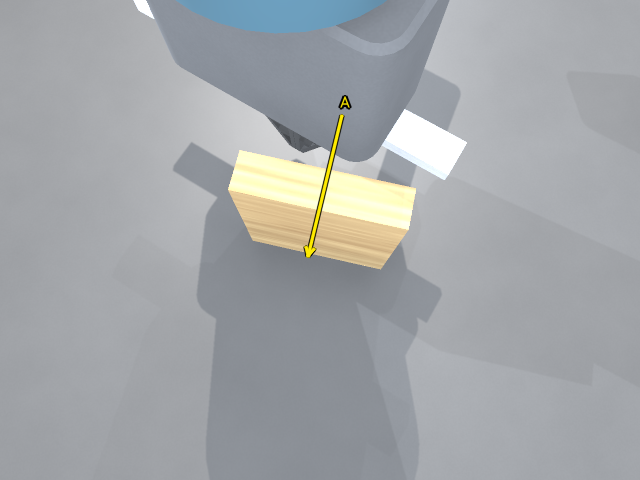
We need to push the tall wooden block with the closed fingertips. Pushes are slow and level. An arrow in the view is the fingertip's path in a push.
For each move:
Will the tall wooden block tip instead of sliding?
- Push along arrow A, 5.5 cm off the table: Yes.
